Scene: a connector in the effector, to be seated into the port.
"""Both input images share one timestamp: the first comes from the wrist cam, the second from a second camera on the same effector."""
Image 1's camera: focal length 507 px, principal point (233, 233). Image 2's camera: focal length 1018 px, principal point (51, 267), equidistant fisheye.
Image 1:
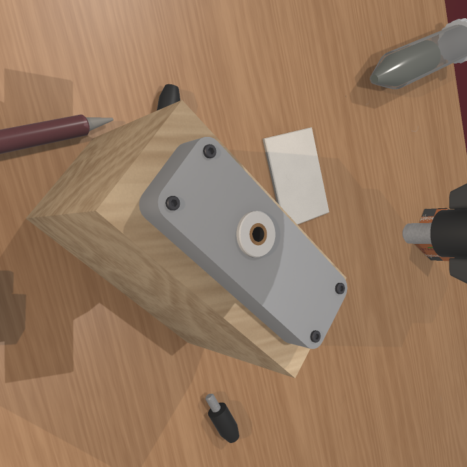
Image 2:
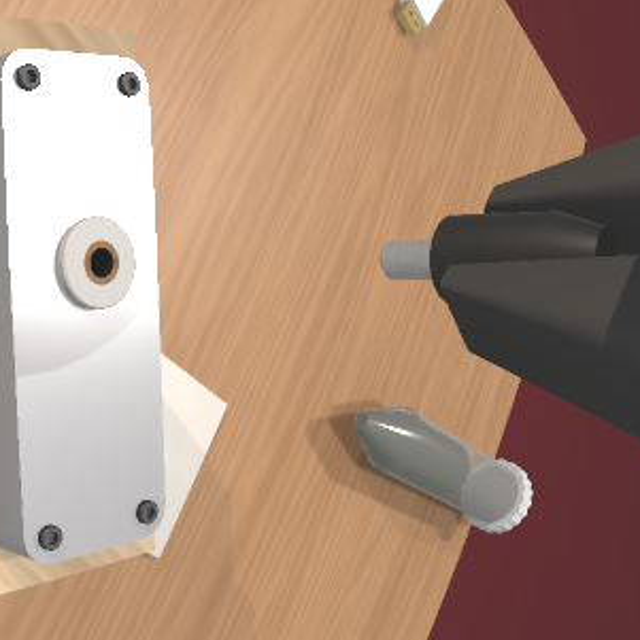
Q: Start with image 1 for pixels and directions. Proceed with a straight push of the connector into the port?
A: Yes. It's lined up and straight, so slide it straight in.
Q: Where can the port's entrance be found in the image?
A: (258, 234)
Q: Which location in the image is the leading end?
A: (406, 233)
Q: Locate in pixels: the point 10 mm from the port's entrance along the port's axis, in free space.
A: (275, 234)
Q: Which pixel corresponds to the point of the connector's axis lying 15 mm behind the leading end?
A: (458, 233)
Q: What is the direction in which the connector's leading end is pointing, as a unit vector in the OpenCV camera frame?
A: [-0.59, 0.00, 0.81]
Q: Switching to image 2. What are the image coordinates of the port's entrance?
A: (101, 262)
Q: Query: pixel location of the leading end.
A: (387, 260)
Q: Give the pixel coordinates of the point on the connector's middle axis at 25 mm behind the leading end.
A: (544, 259)
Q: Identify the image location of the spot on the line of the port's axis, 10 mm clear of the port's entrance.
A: (136, 262)
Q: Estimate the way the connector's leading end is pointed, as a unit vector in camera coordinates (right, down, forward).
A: [-0.59, 0.00, 0.81]
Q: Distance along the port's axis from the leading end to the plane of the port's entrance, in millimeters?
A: 64 mm
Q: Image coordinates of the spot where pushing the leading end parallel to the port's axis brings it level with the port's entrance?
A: (101, 262)
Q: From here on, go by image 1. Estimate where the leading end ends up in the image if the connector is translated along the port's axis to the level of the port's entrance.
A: (258, 234)
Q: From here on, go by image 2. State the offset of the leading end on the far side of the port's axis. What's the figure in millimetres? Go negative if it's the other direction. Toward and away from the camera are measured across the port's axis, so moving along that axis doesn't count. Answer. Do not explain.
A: 0
